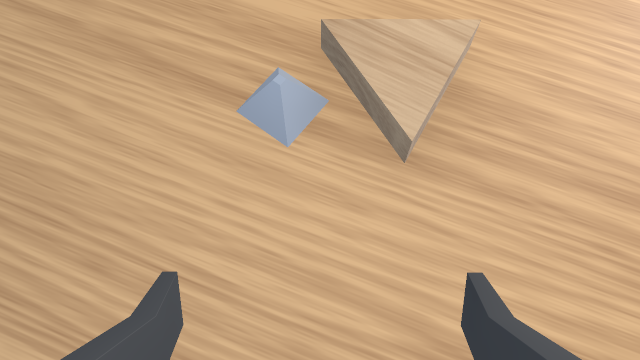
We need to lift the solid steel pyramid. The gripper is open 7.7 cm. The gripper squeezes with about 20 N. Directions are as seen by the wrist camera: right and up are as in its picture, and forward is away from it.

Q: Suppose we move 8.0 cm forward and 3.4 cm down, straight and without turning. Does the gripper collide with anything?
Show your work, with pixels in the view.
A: Path of the gripper's tip: (322, 299) to (321, 336)
Height above the table: 8.1 cm to -0.6 cm
After 7.4 cm, a finger hits the table at (217, 349).
Answer: Yes.
